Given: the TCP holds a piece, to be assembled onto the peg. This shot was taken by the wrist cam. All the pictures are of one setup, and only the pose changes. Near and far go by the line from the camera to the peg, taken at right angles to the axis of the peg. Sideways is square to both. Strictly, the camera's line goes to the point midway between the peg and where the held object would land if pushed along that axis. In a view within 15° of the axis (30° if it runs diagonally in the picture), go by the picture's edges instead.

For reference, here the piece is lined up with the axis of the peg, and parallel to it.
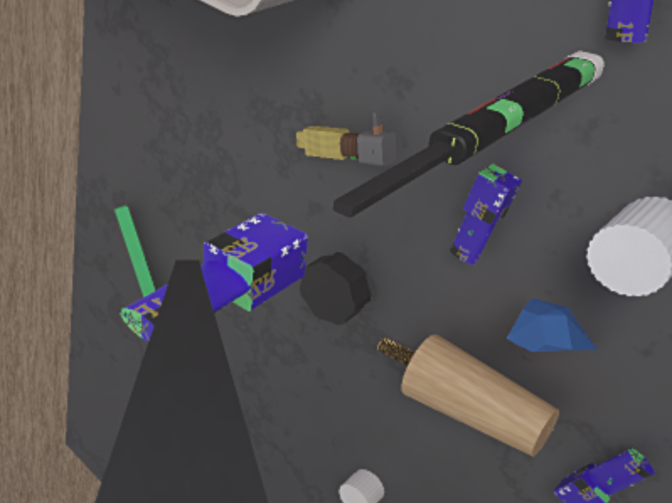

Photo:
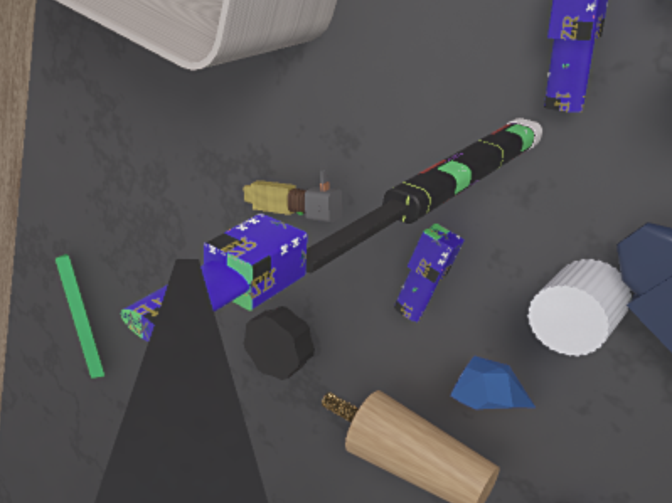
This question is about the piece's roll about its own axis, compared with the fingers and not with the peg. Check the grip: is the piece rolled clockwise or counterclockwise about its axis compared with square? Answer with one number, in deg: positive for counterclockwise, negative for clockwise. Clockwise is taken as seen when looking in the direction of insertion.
3
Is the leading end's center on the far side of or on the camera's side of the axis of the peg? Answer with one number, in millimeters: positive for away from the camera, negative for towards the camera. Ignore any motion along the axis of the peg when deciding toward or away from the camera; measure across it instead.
-7
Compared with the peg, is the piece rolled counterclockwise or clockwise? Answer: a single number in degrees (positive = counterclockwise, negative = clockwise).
3
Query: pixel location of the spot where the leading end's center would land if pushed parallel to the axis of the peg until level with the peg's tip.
[309, 229]

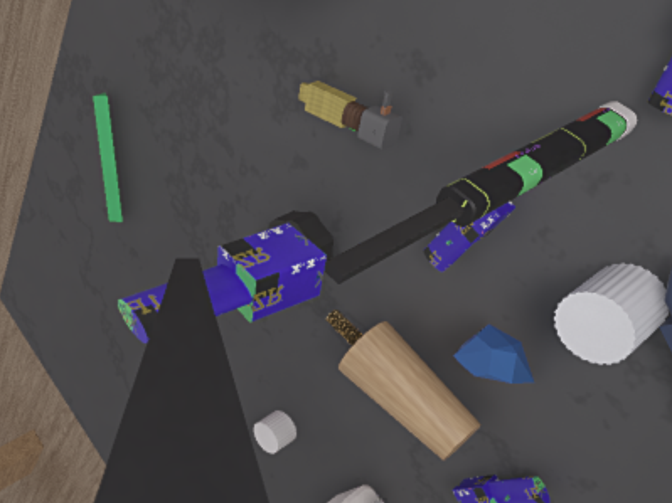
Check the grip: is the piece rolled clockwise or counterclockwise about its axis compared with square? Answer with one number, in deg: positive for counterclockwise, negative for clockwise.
-4
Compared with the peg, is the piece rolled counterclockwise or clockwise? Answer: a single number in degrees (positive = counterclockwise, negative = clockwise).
13
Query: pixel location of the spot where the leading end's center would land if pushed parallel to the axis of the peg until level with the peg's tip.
[325, 247]

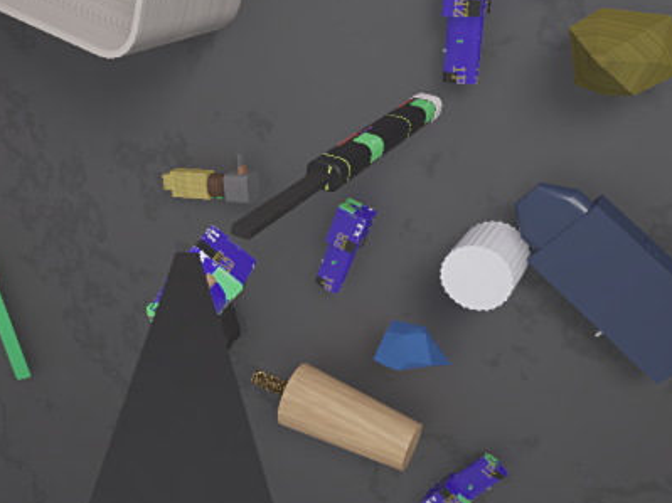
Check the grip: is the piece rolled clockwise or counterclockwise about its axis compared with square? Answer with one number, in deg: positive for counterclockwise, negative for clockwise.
-34
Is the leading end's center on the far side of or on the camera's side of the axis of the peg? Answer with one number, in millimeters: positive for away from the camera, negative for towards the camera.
0
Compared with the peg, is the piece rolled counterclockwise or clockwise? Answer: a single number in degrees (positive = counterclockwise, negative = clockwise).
-30
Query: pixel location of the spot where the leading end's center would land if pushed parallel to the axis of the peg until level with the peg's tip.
[248, 240]

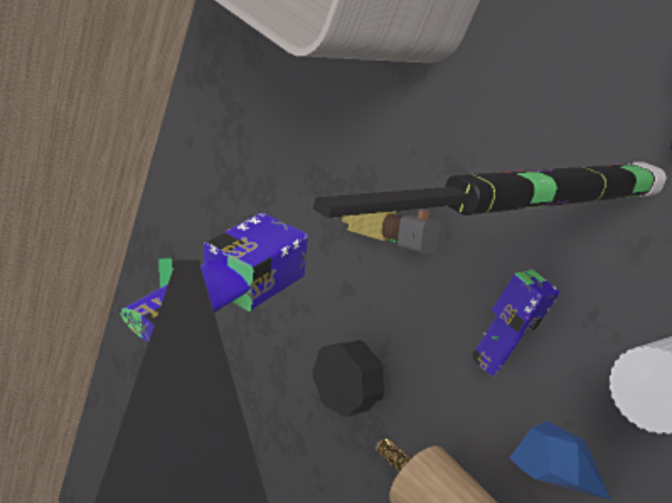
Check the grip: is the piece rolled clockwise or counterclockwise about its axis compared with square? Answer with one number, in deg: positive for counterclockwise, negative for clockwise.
0
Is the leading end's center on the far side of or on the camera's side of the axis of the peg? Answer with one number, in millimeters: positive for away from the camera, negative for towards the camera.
3
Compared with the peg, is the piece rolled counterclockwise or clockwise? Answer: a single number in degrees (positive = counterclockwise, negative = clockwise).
0
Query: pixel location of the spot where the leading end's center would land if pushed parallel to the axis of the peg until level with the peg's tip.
[314, 240]

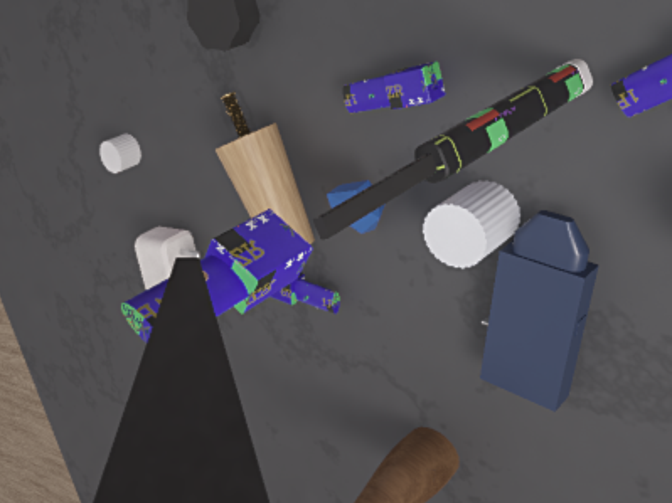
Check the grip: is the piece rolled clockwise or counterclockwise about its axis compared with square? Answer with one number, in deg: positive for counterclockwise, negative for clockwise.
-20
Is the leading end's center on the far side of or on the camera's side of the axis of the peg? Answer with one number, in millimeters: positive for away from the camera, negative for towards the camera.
-1
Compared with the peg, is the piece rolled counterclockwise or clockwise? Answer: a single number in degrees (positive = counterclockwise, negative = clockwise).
35
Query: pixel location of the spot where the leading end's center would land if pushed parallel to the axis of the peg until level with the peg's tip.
[320, 221]

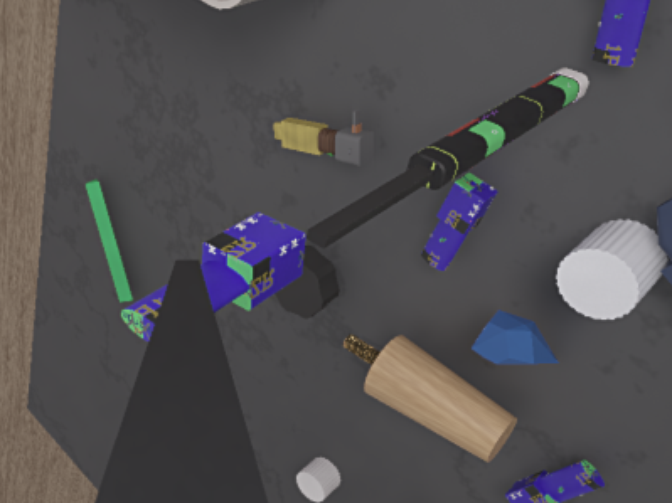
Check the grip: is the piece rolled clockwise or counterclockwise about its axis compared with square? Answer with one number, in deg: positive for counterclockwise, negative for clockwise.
0
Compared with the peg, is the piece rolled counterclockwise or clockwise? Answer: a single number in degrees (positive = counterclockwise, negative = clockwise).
5
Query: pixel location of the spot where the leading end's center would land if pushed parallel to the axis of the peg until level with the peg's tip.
[311, 224]

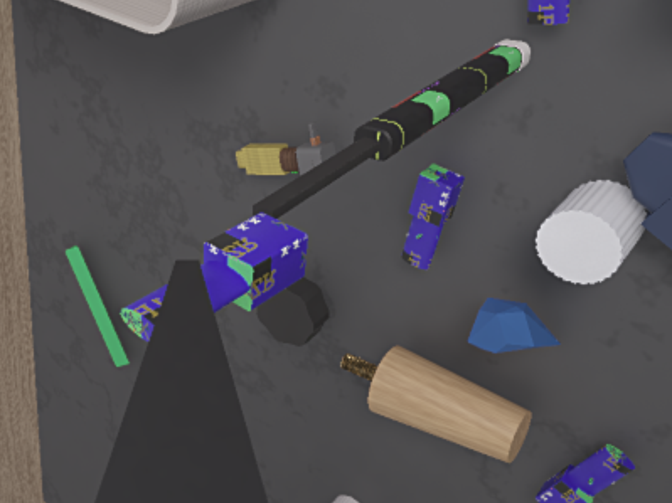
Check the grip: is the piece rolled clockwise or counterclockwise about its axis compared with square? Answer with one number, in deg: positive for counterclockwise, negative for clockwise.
0
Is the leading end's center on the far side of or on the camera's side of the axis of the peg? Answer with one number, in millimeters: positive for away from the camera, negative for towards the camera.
-1
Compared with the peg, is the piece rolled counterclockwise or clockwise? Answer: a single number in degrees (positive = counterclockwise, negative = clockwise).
-5
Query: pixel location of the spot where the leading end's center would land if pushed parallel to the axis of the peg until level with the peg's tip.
[284, 243]
